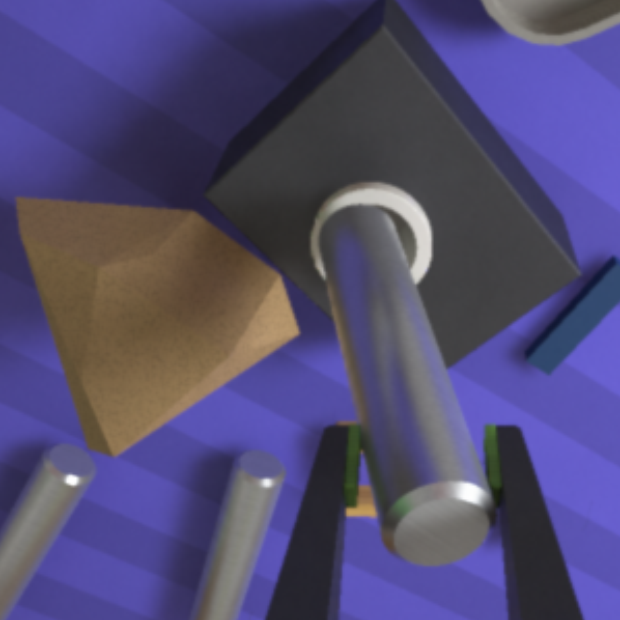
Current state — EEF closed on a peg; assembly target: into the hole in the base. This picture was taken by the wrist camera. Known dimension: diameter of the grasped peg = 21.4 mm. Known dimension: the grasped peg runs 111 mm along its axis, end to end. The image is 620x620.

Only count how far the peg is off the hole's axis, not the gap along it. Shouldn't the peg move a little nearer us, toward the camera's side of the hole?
No
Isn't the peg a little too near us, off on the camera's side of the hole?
Yes
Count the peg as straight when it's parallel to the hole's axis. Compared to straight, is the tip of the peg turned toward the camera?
Yes
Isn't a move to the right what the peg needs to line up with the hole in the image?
Yes
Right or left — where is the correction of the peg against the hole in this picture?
Right
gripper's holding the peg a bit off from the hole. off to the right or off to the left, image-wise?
to the left
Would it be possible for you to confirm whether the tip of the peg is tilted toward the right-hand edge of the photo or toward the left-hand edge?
It is tilted toward the left-hand edge.
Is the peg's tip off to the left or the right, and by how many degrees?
The left, 11°
